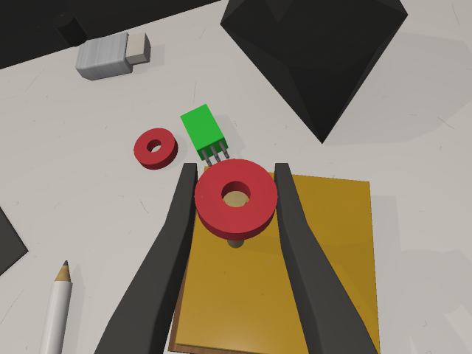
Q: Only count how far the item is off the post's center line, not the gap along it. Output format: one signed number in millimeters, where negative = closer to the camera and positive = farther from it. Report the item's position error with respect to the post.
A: -2.2
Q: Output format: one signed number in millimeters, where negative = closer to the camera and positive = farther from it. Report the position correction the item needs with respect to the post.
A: 2.2
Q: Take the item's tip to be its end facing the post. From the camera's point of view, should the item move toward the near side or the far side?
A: Toward the far side.
